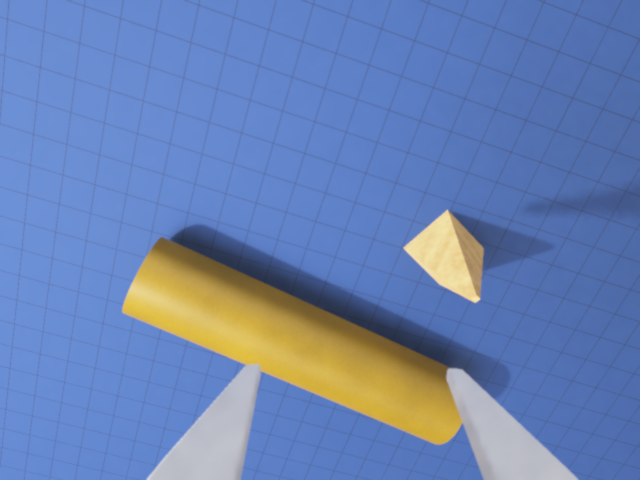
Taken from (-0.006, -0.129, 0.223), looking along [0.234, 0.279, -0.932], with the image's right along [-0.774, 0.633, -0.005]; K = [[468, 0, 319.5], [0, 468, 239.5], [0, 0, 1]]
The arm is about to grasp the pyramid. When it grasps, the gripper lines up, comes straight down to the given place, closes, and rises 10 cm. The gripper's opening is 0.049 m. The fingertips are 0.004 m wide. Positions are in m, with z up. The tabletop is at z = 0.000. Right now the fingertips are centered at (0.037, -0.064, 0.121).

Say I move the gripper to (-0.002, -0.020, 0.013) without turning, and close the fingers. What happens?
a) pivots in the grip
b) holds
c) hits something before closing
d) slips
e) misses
d
